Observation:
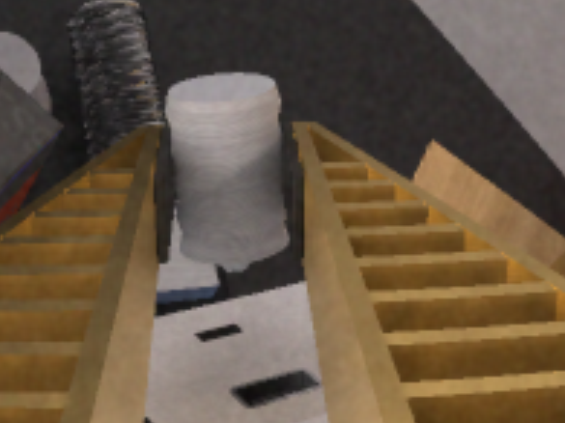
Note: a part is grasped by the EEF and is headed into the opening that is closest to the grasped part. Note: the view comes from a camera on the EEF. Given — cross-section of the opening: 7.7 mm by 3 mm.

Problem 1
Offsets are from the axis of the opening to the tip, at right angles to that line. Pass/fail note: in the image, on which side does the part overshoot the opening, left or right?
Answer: Right
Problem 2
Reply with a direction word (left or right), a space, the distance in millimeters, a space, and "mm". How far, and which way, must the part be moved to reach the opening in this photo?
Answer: left 2.8 mm
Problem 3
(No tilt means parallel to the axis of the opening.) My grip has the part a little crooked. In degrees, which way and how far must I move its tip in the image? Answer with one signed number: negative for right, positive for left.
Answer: 5°
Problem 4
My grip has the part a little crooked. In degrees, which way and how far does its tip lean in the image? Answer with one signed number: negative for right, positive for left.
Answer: -5°
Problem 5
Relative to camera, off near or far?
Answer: Far
